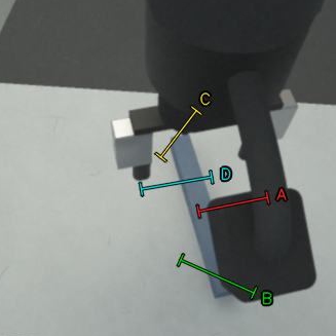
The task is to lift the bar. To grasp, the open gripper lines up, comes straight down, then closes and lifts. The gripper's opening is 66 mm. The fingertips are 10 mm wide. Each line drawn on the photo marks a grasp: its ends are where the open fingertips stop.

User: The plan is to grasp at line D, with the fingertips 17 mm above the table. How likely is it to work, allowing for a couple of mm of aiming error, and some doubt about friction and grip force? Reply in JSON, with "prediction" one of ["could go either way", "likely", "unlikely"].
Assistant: {"prediction": "unlikely"}
